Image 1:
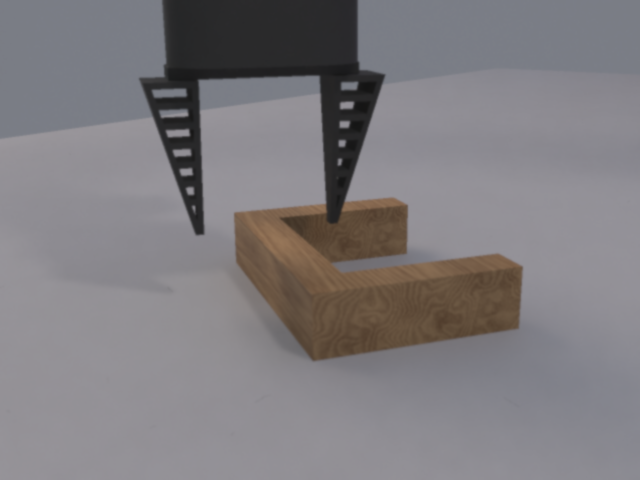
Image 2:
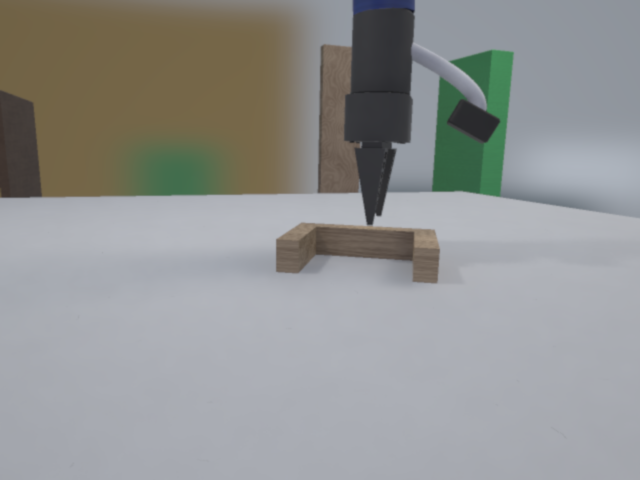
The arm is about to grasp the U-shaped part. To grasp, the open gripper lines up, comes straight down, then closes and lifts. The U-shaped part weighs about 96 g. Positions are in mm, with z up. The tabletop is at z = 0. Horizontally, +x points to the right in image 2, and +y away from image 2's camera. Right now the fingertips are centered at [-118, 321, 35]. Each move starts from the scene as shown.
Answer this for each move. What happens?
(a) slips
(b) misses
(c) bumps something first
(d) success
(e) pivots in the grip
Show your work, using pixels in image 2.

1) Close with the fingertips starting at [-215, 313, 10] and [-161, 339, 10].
Open fingertips: [276, 244] and [330, 240]
Their height above the table: 10 mm
Way in: clear.
The fingers overlap it by 19 mm from their tips.
They meet a corner or a slope.
That's too steep for friction to hold.
Answer: a

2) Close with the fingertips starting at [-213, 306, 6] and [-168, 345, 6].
Open fingertips: [277, 250] and [323, 243]
Their height above the table: 6 mm
Way in: clear.
The fingers overlap it by 22 mm from their tips.
They meet a corner or a slope.
That's too steep for friction to hold.
Answer: a

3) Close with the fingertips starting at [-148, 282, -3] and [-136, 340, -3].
Open fingertips: [344, 266] and [353, 253]
Their height above the table: -3 mm
Way in: a finger hits the table at [347, 263].
Answer: c
